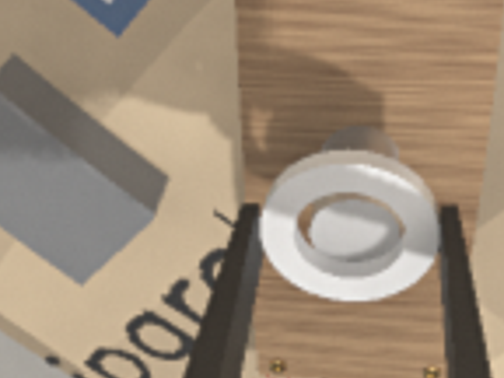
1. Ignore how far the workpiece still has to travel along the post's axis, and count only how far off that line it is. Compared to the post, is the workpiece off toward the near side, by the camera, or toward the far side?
Toward the near side, 4 mm.
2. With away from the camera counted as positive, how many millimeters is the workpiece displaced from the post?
-4 mm
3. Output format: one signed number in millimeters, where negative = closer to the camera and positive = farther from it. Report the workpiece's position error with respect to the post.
-4
